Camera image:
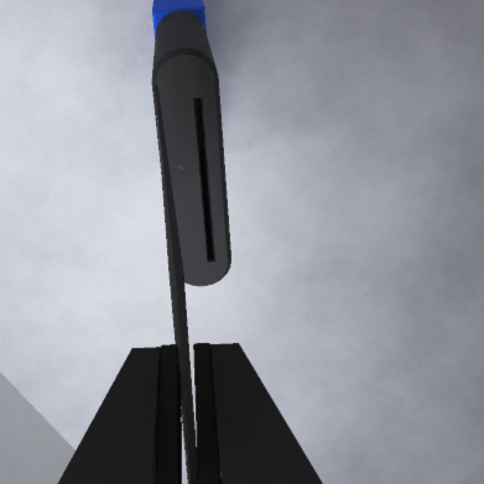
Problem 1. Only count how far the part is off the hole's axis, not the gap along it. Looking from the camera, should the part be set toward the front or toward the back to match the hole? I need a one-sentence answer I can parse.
It should be set toward the back.

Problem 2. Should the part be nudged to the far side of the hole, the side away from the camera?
Yes

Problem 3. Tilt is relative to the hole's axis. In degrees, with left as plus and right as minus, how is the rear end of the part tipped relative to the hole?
-3°

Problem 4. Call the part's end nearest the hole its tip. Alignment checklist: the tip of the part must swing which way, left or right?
right

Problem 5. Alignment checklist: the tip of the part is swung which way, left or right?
left

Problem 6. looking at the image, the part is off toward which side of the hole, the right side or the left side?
the left side

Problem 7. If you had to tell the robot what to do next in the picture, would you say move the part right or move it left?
I'd say move it right.

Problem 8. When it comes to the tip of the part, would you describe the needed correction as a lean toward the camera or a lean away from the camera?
Toward

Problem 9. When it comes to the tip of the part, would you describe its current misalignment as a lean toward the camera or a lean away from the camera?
Away

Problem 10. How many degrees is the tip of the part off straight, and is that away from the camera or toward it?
6°, away from the camera
